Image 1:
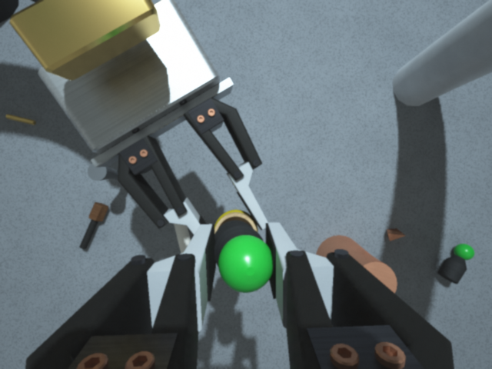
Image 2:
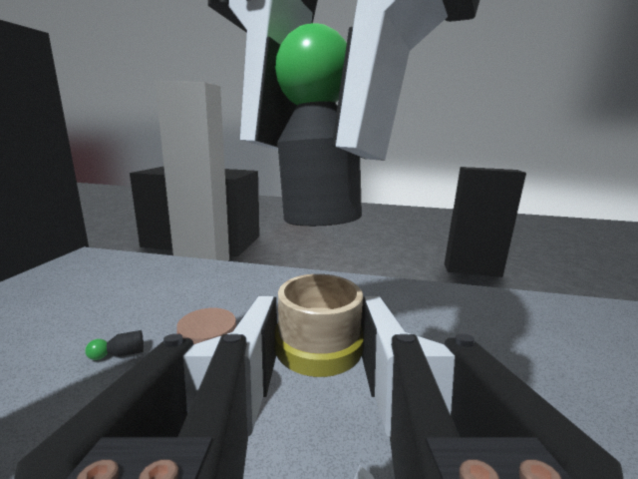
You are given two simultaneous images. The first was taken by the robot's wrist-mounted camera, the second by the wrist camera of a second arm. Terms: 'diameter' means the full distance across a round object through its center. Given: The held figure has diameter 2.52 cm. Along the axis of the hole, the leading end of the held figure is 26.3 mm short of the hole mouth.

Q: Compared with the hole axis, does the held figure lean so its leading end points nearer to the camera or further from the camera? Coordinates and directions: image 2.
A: nearer
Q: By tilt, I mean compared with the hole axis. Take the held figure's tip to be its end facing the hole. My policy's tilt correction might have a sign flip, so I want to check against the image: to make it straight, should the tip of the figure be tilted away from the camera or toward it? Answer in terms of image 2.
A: The tip should be tilted away from the camera.
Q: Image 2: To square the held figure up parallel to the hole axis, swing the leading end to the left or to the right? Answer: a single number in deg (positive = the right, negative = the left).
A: -5
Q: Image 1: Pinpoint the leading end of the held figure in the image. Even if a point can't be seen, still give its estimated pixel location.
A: (235, 241)
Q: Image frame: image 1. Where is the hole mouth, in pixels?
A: (235, 235)
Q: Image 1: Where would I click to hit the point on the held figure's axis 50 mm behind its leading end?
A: (247, 266)
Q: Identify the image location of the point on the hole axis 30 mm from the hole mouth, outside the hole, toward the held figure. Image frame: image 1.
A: (234, 243)
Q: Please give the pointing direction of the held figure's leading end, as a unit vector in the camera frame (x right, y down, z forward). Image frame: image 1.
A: [-0.14, 0.02, 0.99]
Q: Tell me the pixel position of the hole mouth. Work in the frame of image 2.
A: (320, 291)
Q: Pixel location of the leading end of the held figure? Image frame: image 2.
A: (322, 218)
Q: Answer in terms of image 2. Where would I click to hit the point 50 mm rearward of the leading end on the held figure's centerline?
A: (313, 48)
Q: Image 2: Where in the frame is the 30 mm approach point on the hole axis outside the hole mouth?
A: (323, 207)
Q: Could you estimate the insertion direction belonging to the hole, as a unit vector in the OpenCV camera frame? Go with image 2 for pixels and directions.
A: [-0.03, 0.95, 0.33]
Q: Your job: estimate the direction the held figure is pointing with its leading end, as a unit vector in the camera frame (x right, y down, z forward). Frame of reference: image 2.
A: [0.06, 0.97, 0.24]
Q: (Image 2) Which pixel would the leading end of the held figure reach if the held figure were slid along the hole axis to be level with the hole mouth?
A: (320, 291)
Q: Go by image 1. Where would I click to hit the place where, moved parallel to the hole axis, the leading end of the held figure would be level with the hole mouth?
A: (235, 235)
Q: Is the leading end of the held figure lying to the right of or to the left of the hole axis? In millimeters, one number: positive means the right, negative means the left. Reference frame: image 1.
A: 0.0
